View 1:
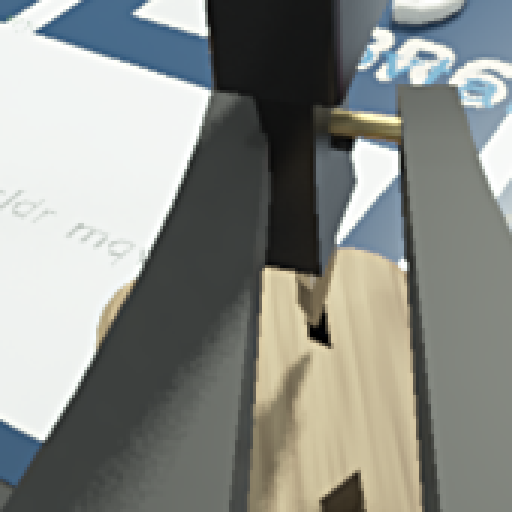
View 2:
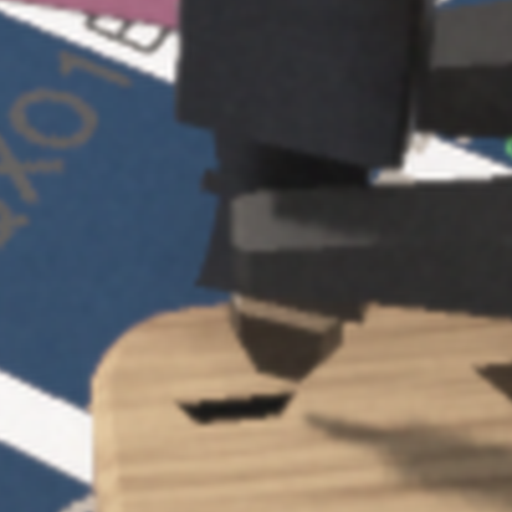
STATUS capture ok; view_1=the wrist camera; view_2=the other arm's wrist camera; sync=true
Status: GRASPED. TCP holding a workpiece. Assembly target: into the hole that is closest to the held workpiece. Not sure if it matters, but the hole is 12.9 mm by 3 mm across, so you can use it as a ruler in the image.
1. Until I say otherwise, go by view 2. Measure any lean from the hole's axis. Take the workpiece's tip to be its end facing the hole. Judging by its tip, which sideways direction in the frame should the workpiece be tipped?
Right

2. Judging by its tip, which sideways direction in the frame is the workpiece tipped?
Left

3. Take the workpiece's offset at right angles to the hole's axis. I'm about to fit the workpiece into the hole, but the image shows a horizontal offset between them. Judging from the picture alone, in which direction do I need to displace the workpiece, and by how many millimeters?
Left, 4 mm.

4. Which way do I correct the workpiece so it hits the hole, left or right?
left

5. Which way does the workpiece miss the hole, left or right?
right

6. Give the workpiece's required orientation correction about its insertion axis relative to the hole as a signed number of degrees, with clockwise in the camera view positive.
-22°

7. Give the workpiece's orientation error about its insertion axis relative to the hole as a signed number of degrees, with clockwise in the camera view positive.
22°
